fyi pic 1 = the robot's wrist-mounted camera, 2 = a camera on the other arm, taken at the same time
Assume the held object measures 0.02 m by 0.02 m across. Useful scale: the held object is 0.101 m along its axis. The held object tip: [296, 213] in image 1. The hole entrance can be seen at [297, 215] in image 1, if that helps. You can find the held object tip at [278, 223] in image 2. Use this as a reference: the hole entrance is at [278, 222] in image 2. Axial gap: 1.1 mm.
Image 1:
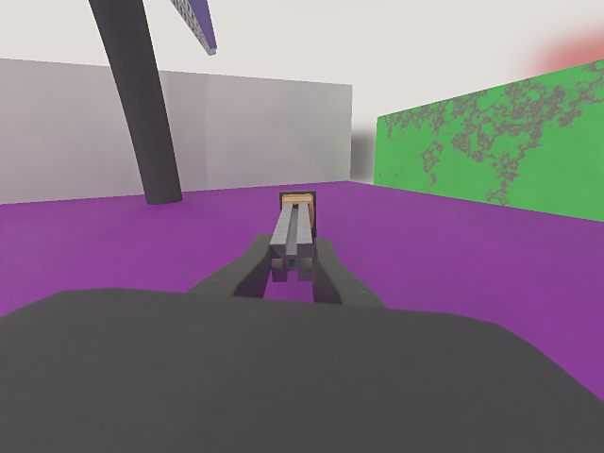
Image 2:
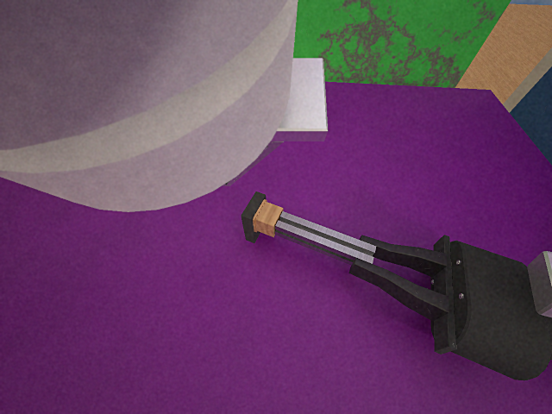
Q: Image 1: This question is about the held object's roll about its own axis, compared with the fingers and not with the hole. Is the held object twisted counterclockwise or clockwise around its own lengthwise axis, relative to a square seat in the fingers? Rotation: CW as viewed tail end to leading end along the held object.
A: counterclockwise
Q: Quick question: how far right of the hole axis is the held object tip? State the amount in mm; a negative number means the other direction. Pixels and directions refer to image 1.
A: -1
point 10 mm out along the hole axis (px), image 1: [297, 218]
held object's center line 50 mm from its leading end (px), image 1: [294, 230]
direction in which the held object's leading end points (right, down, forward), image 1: [0.00, -0.29, 0.96]
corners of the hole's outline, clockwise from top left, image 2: [282, 210], [281, 220], [274, 234], [274, 225]
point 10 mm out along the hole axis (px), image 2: [286, 226]
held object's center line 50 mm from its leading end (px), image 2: [322, 240]
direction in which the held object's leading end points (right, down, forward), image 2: [-0.91, -0.34, 0.22]
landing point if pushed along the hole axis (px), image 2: [278, 222]
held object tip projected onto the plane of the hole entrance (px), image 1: [296, 213]
